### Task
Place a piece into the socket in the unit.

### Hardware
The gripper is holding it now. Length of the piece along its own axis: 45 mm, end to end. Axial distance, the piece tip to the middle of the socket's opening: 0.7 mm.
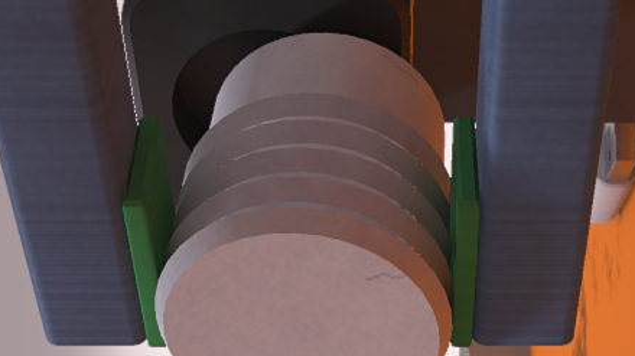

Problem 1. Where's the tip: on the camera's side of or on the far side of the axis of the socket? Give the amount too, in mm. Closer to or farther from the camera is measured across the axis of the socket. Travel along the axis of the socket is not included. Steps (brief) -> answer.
Tip at [334, 98], socket at [267, 112]
Gap along the axis ≈ 0.7 mm
Pushed straight in, it lands at [334, 95]
Its miss has a component of 22.6 px towards the camera
Scale that way ≈ 6.19 px/mm
Offset = 22.6 / 6.19 = 3.7 mm
Answer: 3.7 mm to the camera's side

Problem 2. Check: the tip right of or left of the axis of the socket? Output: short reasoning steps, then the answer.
Tip at [334, 98], socket at [267, 112]
Gap along the axis ≈ 0.7 mm
Pushed straight in, it lands at [334, 95]
Its miss has a component of 64.9 px right
Scale that way ≈ 7.51 px/mm
Offset = 64.9 / 7.51 = 8.6 mm
Answer: Right

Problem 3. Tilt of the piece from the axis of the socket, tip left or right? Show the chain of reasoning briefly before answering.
Tip at [334, 98]
30 mm back along its center line: [313, 248]
If it were straight, that would be at [327, 249]
The difference has a component of 13.7 px left
At about 8.51 px/mm, that's 13.7 / 8.51 = 1.6 mm
Its rear end leans asin(1.6 / 30) = 3° that way, so its tip points right
Answer: Right

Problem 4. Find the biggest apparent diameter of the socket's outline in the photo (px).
191

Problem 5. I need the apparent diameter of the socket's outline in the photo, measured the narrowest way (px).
156

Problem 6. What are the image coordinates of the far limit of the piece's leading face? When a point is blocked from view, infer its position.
[328, 162]

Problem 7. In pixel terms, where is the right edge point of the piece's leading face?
[414, 108]

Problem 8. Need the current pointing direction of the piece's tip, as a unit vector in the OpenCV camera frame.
[0.05, -0.73, 0.68]

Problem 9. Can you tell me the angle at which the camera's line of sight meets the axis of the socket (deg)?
36
